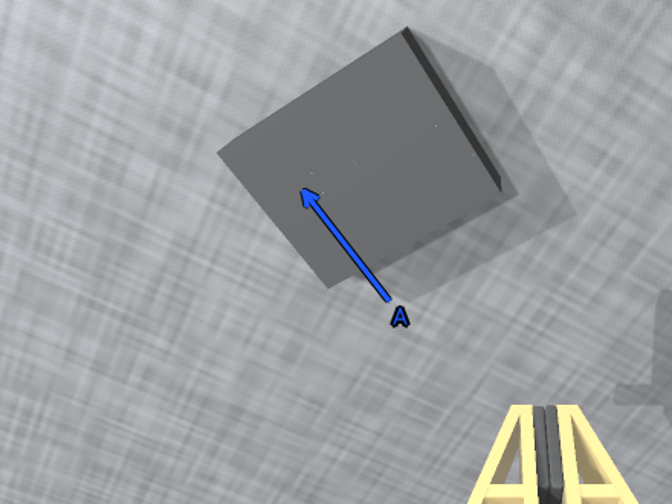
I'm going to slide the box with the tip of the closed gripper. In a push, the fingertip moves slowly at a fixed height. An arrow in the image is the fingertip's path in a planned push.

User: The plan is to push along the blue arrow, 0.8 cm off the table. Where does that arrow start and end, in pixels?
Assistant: From [388, 299] to [304, 191]

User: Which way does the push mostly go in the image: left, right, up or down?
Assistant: up

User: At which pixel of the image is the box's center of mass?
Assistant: [365, 165]

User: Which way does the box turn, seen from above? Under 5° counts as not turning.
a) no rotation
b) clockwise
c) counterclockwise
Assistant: b
